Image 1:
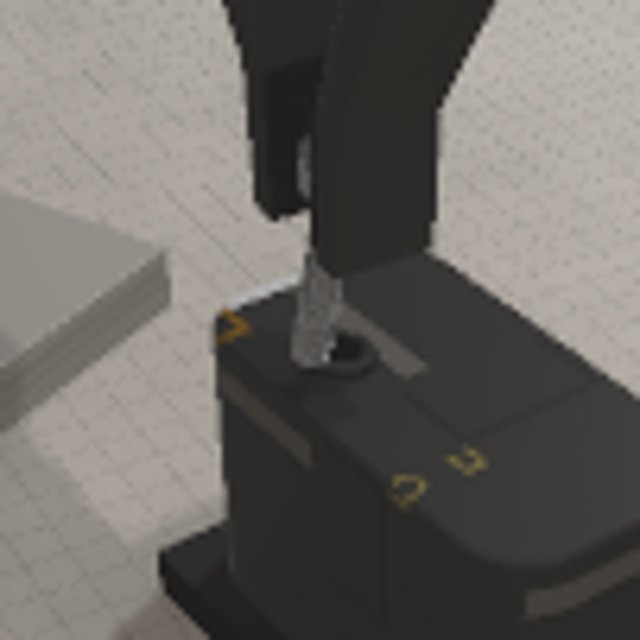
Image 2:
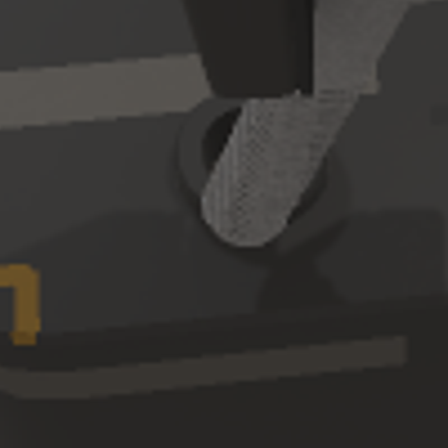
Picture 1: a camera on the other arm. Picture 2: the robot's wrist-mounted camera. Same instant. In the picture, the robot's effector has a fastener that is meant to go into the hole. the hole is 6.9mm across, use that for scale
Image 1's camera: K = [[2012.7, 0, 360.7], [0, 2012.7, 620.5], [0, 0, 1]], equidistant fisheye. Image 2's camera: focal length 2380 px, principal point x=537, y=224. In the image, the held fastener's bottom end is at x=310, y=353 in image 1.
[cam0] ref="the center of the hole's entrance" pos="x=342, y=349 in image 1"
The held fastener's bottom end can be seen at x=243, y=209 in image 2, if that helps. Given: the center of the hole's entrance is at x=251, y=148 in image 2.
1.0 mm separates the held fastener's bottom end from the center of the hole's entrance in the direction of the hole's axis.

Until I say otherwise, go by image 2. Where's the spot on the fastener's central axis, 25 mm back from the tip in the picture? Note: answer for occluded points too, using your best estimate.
x=344, y=18
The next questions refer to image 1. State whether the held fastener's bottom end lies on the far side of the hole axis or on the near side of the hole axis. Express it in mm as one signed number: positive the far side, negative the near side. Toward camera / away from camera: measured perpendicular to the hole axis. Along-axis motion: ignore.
-2.1
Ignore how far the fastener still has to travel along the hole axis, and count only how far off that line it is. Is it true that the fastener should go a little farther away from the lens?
Yes
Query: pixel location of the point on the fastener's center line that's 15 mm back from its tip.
x=321, y=286
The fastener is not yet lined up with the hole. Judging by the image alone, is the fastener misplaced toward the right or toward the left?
Toward the left
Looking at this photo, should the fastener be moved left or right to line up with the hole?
It should be moved right.
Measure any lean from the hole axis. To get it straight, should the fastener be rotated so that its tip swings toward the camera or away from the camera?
Toward the camera
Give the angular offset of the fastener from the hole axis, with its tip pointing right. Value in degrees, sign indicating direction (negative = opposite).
-7.5
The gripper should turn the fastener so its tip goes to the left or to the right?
So the tip goes to the right.
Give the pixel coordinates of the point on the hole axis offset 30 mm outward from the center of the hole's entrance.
x=338, y=173
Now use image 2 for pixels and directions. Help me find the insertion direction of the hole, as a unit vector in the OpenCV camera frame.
[-0.04, 0.47, 0.88]
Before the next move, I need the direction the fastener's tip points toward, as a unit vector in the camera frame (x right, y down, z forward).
[-0.34, 0.44, 0.83]
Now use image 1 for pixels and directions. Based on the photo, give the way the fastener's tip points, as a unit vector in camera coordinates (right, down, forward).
[-0.13, 0.53, 0.84]
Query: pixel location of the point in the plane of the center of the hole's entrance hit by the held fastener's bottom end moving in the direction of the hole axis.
x=310, y=358
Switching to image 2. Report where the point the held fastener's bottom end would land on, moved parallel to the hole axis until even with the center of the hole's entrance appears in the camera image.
x=244, y=215
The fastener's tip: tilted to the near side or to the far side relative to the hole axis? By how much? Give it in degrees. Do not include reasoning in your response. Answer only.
Far side, 3.2 deg
